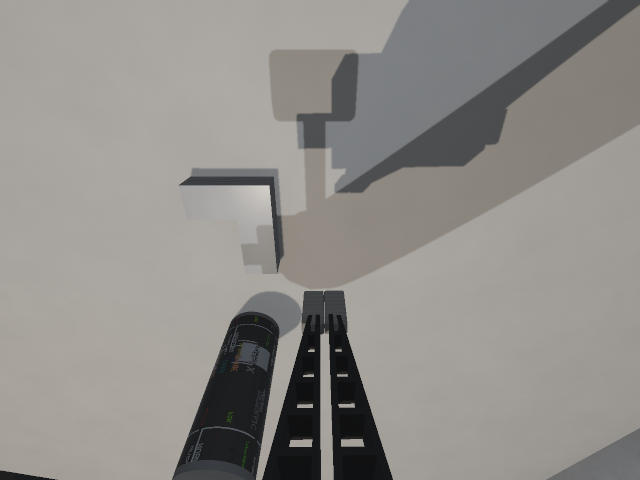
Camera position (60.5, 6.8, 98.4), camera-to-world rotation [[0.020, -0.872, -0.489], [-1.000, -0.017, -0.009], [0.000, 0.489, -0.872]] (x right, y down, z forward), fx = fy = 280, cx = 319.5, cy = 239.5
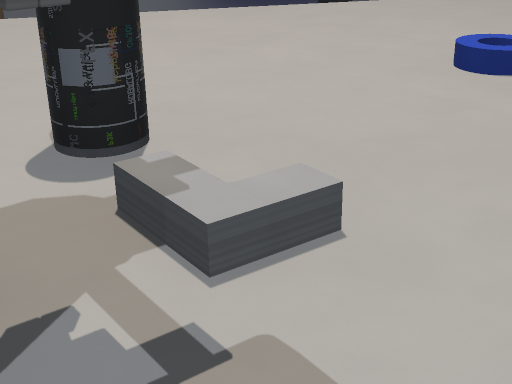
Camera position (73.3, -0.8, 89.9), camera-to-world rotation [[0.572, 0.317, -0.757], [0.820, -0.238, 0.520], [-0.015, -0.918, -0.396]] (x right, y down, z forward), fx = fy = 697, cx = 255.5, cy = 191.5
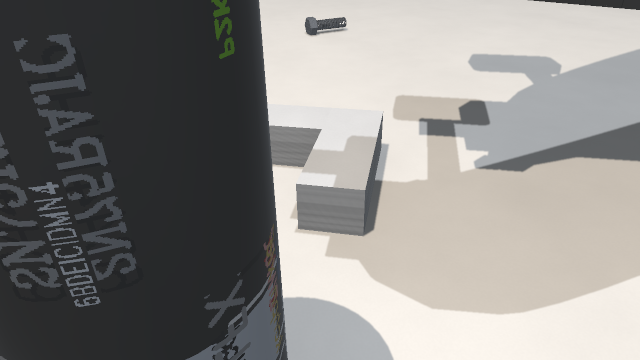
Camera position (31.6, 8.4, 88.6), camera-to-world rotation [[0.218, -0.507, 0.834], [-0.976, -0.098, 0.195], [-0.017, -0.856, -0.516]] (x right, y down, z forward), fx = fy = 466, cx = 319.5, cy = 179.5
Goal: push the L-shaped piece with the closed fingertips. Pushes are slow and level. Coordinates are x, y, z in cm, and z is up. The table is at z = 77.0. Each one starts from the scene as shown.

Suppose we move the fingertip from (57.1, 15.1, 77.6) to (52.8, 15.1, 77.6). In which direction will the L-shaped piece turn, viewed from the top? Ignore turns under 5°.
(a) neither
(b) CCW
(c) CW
b

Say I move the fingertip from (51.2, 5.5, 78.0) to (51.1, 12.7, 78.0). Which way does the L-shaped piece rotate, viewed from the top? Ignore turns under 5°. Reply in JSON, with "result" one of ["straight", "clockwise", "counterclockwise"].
{"result": "straight"}

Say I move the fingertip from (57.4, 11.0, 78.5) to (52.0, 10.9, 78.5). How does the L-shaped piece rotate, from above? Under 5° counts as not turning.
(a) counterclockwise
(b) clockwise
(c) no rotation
b

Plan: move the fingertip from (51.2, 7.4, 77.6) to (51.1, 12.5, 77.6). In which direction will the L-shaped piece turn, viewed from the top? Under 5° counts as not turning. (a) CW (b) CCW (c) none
c

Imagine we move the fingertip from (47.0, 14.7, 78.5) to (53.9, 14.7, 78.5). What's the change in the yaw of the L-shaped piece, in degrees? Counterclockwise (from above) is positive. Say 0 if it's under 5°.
-25

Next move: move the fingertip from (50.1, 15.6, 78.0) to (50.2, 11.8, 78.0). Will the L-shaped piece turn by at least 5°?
Yes

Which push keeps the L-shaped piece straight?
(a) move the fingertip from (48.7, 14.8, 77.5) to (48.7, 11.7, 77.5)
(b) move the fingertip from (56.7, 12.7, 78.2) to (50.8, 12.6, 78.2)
(b)

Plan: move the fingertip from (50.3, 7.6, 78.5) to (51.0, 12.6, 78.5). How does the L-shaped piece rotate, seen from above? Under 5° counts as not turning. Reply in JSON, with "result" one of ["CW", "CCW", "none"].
{"result": "none"}

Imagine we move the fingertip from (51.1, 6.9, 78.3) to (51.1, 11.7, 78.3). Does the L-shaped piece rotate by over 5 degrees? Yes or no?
No

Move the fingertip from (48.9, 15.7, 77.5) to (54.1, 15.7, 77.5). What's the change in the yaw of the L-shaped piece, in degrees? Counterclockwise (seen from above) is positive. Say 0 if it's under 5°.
-35

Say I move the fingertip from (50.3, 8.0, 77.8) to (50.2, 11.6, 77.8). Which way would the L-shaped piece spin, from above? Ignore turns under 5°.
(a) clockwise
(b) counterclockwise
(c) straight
a

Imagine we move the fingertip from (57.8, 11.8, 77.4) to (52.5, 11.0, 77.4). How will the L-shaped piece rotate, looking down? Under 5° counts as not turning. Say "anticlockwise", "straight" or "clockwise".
clockwise

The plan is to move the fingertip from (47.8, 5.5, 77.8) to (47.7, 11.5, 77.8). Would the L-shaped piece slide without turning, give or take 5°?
No
